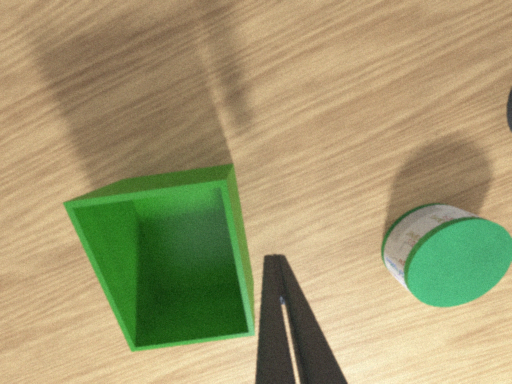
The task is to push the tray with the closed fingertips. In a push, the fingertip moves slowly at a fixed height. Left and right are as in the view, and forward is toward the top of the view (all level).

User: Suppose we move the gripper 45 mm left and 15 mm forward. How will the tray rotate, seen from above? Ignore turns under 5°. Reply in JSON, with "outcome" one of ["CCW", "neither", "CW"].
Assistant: {"outcome": "CCW"}

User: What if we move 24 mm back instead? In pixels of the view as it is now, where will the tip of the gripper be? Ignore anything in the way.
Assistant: (273, 285)
